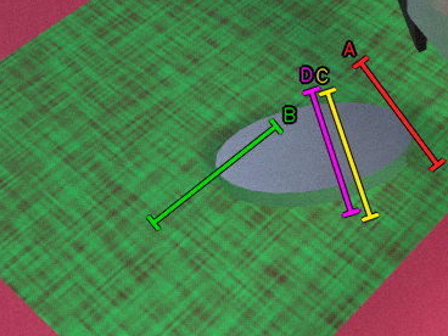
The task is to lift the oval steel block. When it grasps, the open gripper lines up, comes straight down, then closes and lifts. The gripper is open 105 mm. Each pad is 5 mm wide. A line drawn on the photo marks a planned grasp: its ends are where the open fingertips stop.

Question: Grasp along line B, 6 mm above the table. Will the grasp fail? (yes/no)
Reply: yes
